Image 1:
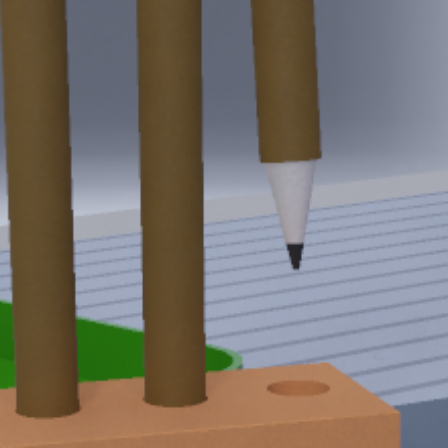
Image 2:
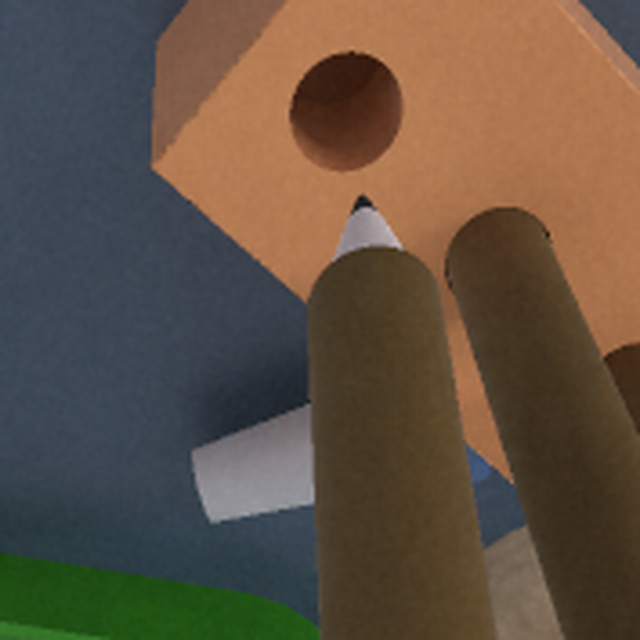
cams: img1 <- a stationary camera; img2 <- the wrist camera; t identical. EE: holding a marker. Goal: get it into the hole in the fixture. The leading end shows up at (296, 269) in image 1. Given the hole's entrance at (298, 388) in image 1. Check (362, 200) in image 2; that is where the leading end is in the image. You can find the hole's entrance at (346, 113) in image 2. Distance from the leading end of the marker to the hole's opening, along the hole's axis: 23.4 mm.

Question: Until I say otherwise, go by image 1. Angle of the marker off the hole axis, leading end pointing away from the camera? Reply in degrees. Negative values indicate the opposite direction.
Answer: -4.1
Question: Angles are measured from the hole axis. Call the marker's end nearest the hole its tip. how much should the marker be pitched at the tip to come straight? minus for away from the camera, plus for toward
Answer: -4.1°
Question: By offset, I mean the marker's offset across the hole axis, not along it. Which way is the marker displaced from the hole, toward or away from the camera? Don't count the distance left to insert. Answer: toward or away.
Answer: away
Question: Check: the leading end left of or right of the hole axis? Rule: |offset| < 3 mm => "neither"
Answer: neither
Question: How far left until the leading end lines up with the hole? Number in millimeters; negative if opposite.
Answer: -0.5
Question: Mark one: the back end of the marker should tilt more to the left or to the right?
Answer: right
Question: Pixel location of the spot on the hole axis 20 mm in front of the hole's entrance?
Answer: (298, 287)
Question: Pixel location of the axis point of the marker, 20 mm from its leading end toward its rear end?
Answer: (290, 165)
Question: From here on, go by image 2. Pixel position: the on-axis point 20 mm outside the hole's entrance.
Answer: (362, 180)
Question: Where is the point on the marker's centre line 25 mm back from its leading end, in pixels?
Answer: (375, 333)
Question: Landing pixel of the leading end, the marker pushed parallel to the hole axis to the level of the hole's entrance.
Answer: (343, 120)
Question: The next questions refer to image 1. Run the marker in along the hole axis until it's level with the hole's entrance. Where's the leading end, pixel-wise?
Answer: (295, 387)
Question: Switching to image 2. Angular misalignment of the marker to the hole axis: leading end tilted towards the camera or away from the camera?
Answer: towards
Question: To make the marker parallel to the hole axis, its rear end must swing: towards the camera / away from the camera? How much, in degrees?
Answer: 4.0 degrees towards
